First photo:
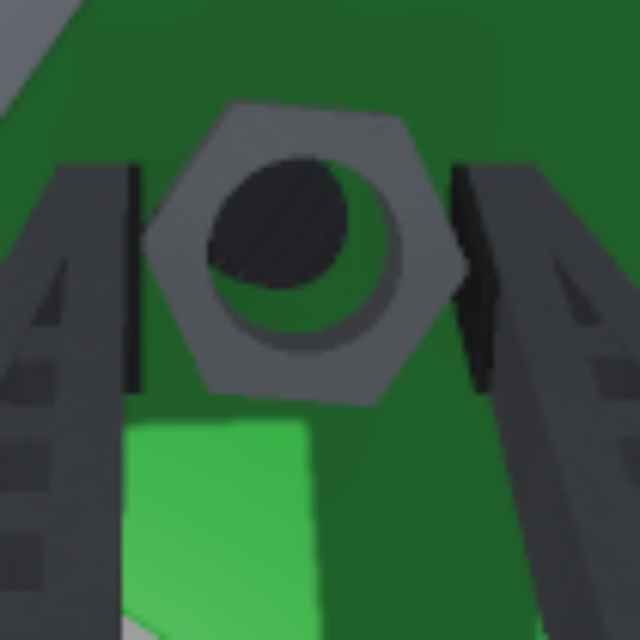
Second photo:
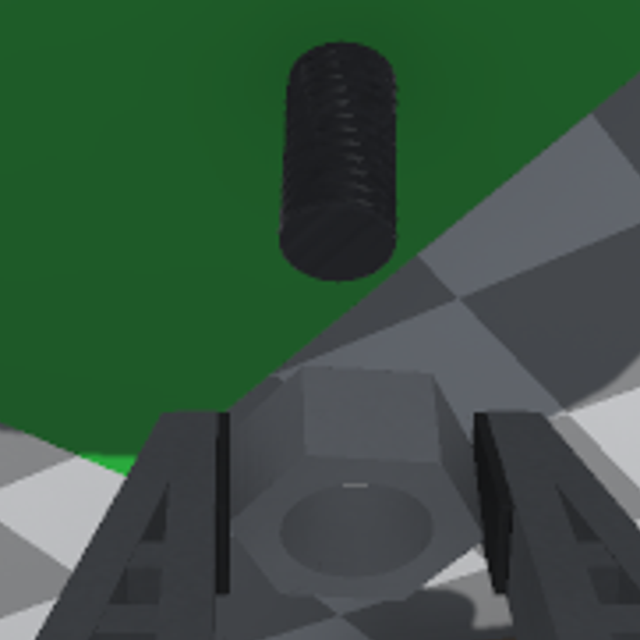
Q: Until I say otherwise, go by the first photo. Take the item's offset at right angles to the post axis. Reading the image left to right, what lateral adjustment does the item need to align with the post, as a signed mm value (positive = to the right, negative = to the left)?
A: +1.4 mm
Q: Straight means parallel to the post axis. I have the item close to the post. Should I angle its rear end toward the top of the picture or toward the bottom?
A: Top
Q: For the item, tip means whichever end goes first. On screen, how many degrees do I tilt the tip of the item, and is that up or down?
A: 4.7°, down
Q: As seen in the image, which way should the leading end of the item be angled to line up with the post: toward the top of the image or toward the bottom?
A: bottom
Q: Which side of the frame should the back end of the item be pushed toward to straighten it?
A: Right
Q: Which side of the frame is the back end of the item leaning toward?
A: Left
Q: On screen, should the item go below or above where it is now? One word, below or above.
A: above
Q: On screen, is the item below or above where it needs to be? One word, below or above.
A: below
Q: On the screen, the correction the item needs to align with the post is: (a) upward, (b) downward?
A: (a) upward
